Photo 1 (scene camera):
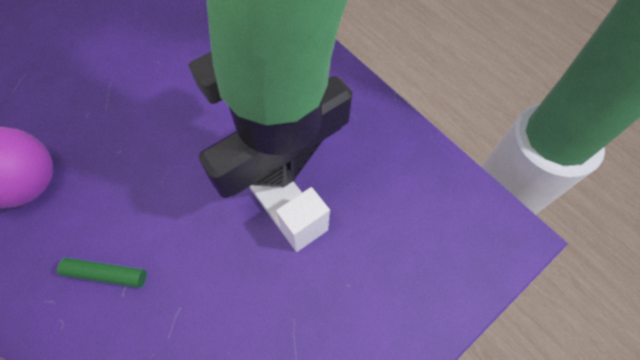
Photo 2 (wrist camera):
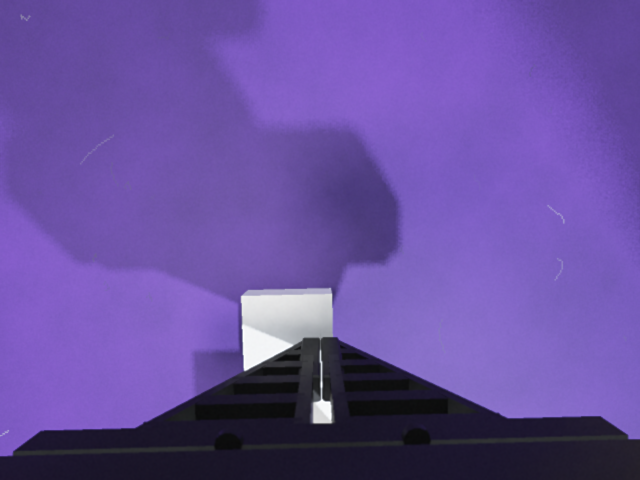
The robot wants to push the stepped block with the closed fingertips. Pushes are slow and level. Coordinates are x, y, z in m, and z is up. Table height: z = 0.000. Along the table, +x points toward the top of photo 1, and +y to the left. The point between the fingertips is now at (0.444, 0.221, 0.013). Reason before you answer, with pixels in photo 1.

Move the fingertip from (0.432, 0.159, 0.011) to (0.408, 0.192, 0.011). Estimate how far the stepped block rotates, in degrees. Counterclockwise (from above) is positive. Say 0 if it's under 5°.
Center of mass: (296, 213)
Path: (349, 193) to (316, 216)
Looking along the push, its line passes 0.011 m left of the center of mass.
Pushing on the left turns it clockwise.
Answer: -29
